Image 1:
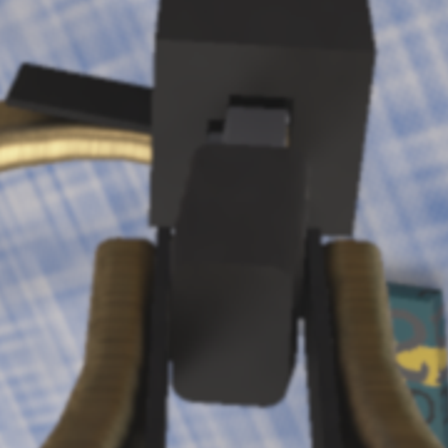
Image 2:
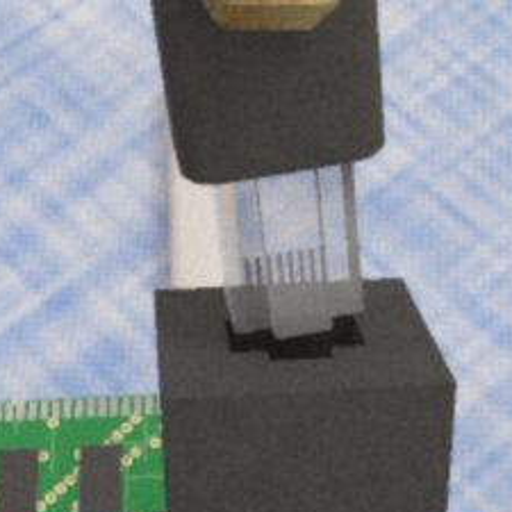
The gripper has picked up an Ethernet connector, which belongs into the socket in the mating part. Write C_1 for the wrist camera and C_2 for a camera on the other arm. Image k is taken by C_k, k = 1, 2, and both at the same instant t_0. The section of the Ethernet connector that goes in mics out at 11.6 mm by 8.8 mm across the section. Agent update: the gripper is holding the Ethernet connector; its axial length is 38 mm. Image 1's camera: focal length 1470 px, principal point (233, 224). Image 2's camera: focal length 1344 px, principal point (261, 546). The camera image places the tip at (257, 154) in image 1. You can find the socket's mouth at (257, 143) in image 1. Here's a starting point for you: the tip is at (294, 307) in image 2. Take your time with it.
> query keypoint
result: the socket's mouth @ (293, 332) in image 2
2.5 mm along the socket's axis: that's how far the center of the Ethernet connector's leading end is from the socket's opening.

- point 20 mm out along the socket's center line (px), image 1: (258, 245)
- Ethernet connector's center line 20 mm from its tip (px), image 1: (244, 240)
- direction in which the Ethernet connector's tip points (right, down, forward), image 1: [0.08, -0.47, 0.88]
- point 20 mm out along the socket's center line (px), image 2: (294, 112)
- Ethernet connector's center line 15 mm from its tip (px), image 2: (276, 148)
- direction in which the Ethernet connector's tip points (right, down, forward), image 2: [0.11, 0.79, 0.61]
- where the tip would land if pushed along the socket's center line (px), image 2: (294, 333)
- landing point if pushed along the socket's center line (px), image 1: (257, 143)
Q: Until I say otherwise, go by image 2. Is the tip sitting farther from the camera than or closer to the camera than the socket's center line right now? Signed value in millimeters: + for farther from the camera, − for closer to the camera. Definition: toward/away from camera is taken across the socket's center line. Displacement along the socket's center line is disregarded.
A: -0.1
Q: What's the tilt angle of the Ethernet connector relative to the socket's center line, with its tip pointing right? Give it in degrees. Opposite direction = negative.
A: +6
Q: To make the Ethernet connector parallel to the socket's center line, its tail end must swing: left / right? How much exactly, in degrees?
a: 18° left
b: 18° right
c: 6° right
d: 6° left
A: c
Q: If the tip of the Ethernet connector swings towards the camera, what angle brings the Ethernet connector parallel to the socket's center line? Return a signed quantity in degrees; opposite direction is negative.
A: +5
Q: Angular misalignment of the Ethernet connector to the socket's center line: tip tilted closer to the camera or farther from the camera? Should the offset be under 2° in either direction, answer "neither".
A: farther
